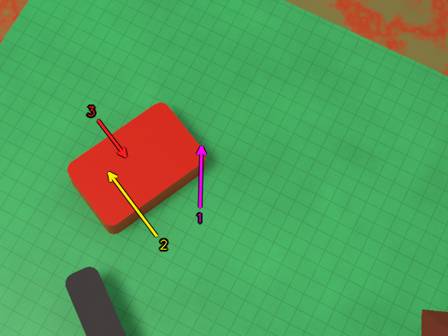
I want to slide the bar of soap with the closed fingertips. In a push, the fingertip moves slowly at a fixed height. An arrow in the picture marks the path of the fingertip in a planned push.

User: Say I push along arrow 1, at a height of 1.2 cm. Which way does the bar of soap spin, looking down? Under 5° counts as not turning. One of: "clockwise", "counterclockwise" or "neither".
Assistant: counterclockwise
